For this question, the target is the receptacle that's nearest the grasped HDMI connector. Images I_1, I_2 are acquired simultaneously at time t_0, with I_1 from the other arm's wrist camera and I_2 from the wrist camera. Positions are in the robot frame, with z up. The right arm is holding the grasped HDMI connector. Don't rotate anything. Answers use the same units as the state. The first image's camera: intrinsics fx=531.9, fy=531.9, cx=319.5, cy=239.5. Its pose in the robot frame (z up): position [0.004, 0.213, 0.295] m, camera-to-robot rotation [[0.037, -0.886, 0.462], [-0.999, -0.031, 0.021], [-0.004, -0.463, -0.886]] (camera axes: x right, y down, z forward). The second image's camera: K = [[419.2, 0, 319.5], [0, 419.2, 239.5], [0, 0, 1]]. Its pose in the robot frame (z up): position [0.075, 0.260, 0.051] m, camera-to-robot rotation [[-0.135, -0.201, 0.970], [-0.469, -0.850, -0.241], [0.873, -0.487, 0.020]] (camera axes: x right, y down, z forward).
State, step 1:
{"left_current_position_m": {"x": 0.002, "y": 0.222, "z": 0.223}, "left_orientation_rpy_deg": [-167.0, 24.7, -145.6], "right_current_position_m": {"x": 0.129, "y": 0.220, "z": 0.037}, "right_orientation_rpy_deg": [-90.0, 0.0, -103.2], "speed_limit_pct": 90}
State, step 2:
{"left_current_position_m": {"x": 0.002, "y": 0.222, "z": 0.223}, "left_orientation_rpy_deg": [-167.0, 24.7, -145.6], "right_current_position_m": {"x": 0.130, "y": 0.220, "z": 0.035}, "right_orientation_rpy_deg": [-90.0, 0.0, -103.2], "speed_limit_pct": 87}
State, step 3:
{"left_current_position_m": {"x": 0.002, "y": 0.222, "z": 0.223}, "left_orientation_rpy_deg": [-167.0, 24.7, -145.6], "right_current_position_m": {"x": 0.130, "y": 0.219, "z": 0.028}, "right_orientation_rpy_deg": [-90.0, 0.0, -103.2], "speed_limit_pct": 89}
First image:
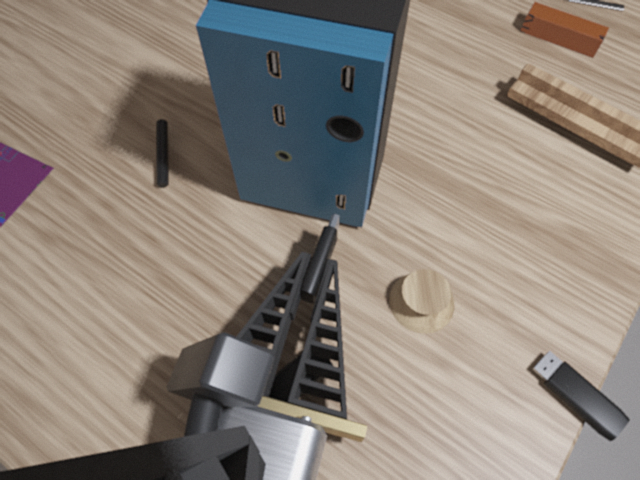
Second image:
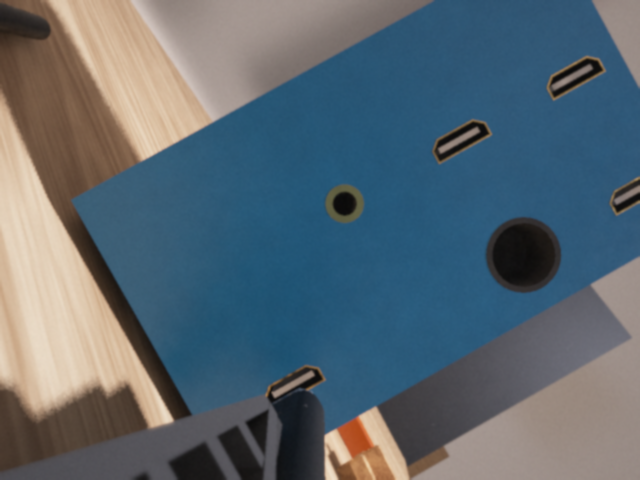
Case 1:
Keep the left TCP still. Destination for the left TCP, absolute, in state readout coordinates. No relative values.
{"x": 0.002, "y": 0.222, "z": 0.223}
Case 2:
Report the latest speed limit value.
89%
